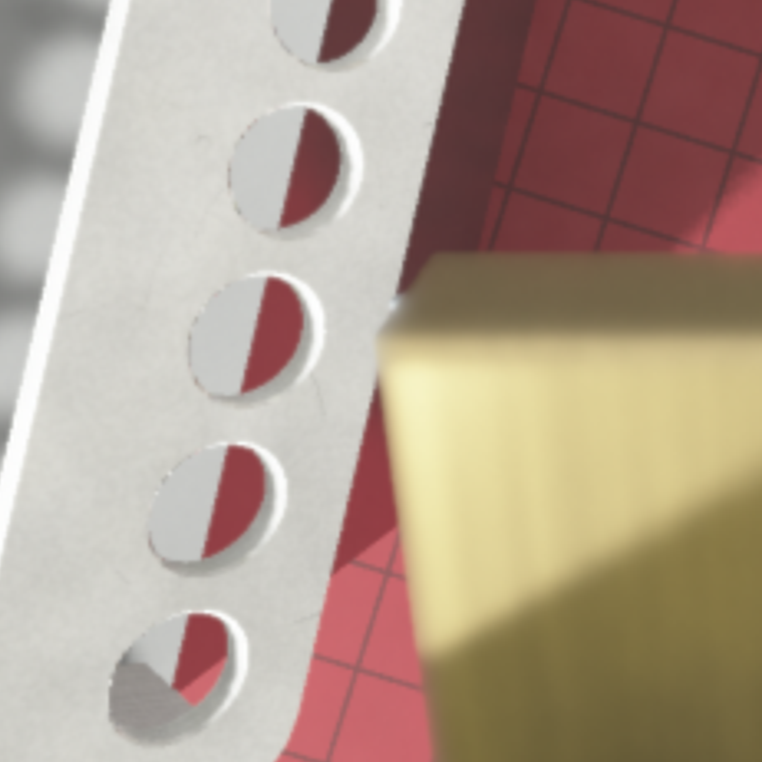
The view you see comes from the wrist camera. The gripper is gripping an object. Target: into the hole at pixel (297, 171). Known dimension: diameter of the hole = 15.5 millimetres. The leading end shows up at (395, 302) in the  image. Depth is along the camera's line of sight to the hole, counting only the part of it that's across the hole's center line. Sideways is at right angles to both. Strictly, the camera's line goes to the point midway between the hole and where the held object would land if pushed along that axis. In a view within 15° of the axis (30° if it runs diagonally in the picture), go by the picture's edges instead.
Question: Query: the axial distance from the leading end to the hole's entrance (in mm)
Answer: 22 mm
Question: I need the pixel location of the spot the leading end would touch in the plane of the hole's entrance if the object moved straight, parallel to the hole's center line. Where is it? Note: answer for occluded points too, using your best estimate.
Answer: (296, 258)
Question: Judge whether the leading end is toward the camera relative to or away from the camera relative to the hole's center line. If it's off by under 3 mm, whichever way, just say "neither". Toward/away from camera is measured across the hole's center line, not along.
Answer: Away
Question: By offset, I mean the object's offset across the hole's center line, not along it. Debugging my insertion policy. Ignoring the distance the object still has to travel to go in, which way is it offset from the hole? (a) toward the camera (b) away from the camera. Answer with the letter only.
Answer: b
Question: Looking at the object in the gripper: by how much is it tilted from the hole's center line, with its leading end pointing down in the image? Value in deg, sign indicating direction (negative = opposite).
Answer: -3
